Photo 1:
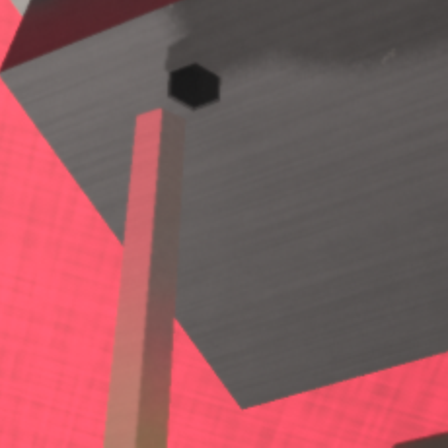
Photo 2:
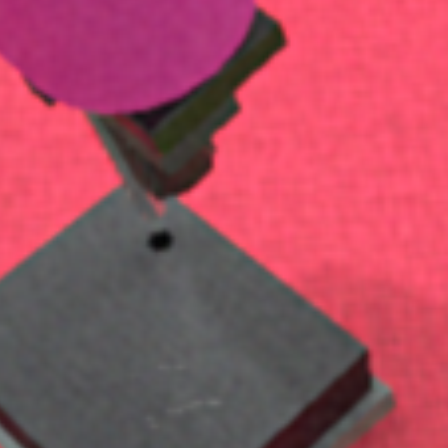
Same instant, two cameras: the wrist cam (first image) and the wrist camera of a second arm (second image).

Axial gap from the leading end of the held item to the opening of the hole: 0.66 cm
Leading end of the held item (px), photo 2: (153, 211)
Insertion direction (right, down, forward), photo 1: [0.06, -0.51, 0.86]
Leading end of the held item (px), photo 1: (161, 124)
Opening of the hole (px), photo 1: (194, 87)
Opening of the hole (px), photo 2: (160, 240)
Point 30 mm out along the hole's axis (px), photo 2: (135, 146)
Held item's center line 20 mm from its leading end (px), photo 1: (147, 301)
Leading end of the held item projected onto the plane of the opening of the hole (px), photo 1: (169, 84)
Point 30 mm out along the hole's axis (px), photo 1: (154, 311)
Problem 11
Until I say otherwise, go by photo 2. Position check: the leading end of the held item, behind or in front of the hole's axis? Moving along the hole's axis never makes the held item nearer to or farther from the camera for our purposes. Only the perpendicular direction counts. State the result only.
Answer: Behind
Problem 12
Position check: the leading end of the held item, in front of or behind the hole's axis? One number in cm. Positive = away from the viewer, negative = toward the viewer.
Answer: +0.25
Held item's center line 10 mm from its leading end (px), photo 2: (138, 185)
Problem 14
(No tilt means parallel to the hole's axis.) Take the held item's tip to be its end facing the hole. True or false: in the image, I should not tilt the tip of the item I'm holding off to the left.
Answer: False
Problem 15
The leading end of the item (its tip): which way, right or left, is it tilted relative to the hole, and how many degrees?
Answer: Right, 8°
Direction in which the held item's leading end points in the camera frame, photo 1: [0.00, -0.63, 0.78]
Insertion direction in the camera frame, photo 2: [0.10, 0.66, 0.74]
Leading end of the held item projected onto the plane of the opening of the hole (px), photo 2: (158, 231)
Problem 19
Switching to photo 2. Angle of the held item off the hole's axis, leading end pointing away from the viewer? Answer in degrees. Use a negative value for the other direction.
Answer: +4
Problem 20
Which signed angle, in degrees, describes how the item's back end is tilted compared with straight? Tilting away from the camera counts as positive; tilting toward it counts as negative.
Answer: -4°
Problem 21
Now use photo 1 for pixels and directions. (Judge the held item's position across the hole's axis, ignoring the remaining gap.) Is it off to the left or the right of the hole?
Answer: left
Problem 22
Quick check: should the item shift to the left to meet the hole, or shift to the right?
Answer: It should shift to the right.
